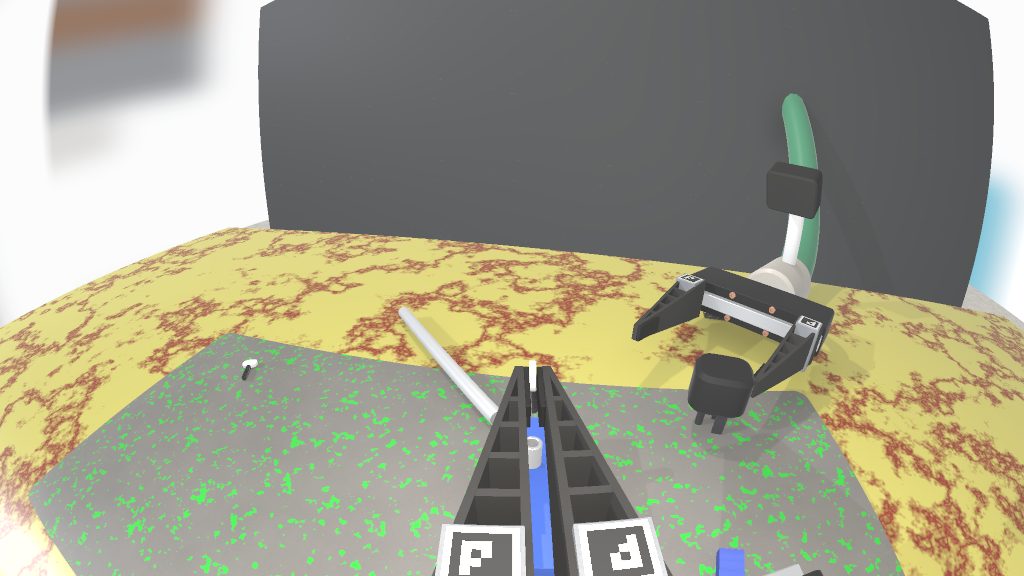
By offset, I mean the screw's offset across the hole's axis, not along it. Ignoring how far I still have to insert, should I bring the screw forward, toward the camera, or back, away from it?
I should bring it forward.
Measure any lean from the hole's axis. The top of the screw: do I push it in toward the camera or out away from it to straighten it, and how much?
Out away from the camera, 10 degrees
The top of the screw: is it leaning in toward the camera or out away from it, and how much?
In toward the camera, 10 degrees
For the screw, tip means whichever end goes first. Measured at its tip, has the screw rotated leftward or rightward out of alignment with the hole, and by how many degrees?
Rightward, 2°
